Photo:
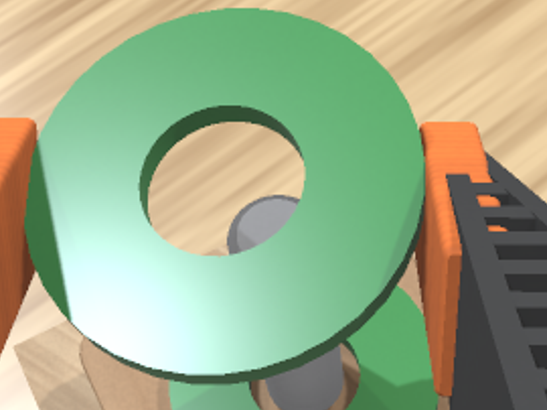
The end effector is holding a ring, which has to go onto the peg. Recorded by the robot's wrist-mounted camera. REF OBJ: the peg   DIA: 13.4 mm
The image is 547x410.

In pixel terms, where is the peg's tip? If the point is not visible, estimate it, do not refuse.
(275, 232)
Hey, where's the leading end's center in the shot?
(228, 193)
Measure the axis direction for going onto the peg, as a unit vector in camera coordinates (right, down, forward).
[0.05, 0.49, 0.87]
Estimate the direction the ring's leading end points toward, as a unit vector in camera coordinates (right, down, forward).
[0.11, 0.43, 0.90]
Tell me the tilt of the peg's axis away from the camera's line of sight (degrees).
28
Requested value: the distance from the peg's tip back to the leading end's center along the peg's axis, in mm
21.1
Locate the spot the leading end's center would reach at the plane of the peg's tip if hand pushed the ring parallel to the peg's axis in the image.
(248, 272)
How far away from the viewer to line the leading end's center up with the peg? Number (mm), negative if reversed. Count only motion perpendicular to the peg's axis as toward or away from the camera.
4.9
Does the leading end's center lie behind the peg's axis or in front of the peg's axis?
In front
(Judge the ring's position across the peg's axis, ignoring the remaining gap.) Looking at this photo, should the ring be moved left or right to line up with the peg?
It should be moved right.
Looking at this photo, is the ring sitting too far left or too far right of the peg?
It's sitting too far left.
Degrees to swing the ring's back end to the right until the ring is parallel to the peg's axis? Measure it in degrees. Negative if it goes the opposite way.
4
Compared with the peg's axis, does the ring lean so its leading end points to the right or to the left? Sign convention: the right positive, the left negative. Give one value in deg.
4
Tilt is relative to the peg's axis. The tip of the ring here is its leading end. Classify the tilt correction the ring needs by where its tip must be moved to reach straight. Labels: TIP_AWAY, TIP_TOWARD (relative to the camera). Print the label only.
TIP_TOWARD
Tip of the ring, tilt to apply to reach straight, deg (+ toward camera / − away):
3°
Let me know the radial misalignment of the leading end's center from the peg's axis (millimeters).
6.7
